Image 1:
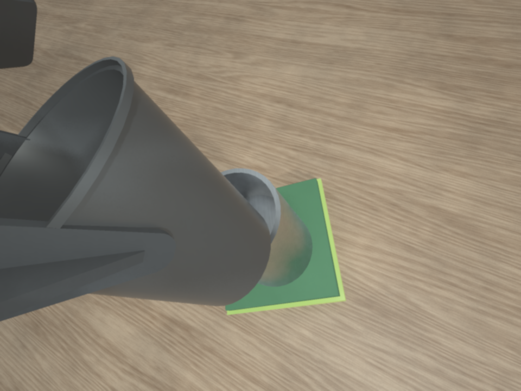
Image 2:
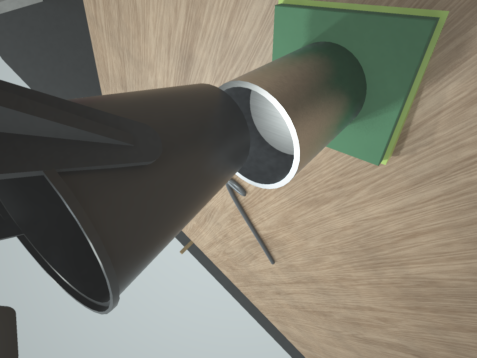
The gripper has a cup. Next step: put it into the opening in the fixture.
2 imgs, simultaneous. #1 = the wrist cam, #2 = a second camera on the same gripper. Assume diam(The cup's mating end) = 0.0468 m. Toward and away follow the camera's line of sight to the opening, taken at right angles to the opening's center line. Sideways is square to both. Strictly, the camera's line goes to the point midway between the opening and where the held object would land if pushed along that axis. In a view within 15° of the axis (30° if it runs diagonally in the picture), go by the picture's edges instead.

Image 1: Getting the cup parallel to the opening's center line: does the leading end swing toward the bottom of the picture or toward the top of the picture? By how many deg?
Up, 0.9 degrees
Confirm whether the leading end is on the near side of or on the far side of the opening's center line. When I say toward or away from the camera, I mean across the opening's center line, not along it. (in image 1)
Near side
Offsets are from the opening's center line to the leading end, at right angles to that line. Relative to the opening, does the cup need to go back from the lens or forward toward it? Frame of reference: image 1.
Back from the lens, 12.1 mm.
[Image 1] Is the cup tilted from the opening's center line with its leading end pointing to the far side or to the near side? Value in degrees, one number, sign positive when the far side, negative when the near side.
-11.8
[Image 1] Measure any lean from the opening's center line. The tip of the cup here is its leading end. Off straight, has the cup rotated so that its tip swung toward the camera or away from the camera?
Toward the camera
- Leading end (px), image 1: [225, 252]
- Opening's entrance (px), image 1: [229, 216]
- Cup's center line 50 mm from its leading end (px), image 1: [135, 206]
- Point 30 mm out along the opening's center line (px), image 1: [196, 194]
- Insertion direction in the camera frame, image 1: [0.36, 0.35, 0.86]
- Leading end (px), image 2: [209, 133]
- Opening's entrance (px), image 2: [248, 139]
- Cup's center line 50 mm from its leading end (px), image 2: [124, 176]
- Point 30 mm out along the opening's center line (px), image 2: [202, 171]
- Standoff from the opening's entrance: 6.5 mm
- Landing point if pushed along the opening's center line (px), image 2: [218, 127]
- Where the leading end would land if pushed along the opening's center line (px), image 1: [232, 255]
